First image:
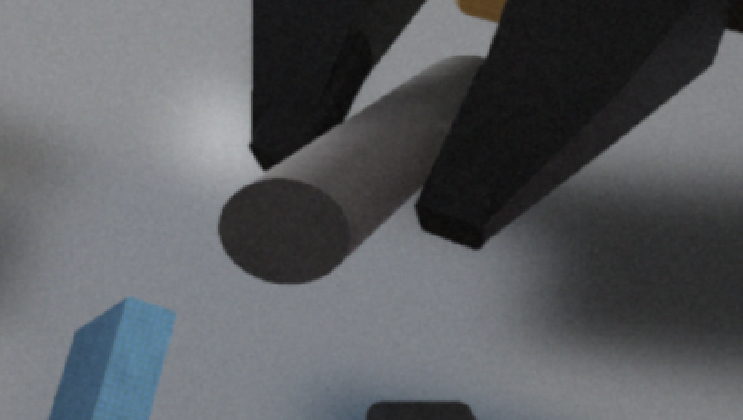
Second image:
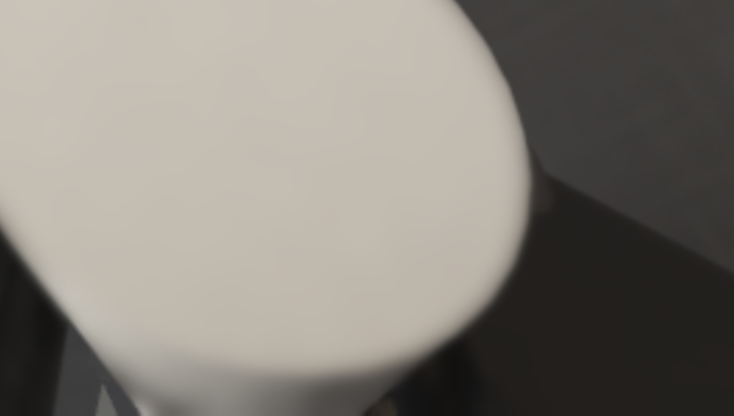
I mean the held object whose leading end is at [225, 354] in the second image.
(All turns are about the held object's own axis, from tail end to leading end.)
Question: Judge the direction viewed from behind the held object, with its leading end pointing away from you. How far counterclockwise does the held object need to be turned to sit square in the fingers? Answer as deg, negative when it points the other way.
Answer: 31

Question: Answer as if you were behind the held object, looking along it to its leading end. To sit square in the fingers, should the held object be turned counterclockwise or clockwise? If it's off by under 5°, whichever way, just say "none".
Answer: counterclockwise

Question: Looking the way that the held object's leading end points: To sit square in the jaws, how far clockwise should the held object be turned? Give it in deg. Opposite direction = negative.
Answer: -31

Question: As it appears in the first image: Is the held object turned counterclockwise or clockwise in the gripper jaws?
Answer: counterclockwise
